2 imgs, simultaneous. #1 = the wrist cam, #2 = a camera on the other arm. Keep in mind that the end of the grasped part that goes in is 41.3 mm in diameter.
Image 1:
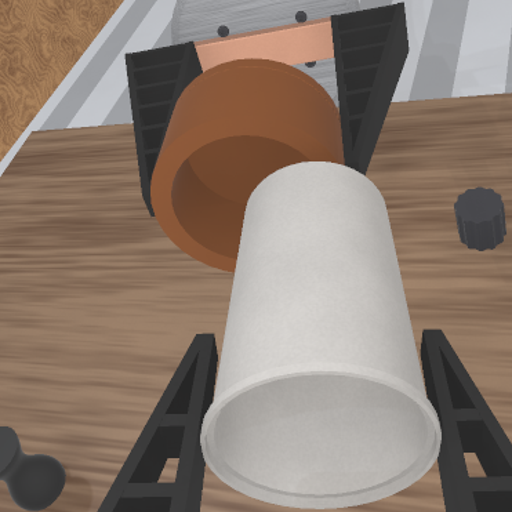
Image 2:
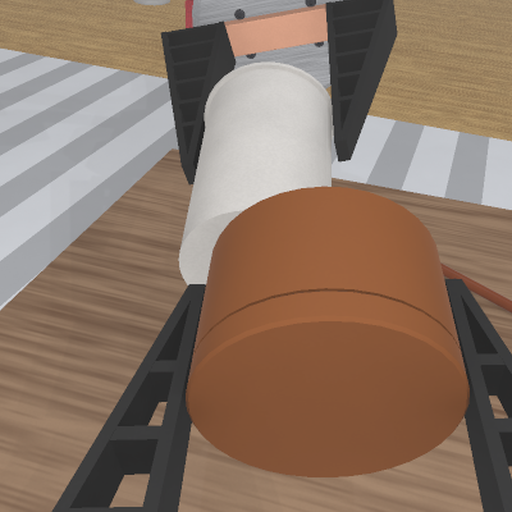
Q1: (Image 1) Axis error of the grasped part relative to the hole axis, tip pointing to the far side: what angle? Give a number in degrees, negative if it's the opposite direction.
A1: 0

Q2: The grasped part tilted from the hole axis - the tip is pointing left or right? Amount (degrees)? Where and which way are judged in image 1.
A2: 0 degrees
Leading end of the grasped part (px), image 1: (316, 220)
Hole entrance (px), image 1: (250, 202)
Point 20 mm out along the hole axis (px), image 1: (245, 246)
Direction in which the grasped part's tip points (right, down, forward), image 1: [-0.01, -0.61, 0.80]
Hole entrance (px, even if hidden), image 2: (325, 274)
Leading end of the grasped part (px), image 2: (255, 266)
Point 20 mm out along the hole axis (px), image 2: (324, 221)
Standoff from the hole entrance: 7.5 mm
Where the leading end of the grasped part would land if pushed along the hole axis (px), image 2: (252, 287)
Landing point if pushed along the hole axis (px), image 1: (315, 204)

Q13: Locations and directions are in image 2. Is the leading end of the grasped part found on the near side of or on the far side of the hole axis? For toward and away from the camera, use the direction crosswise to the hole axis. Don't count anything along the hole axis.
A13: Far side
